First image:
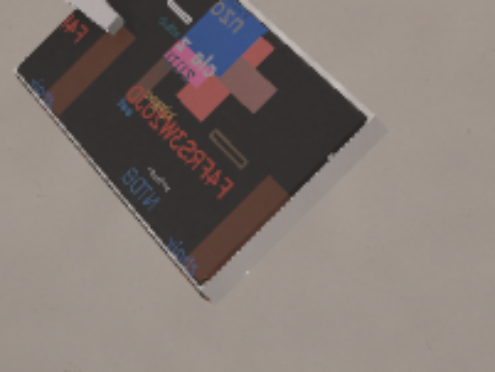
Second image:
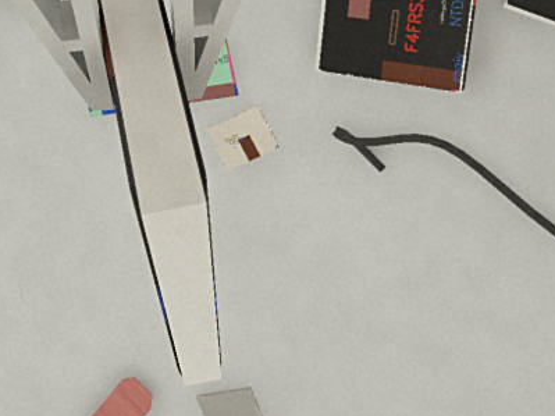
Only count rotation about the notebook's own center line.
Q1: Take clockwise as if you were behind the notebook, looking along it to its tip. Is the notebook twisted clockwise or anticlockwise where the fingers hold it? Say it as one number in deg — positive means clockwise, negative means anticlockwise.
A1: -5
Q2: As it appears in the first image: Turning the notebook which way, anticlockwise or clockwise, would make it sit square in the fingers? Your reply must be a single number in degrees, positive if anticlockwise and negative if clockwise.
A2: 5
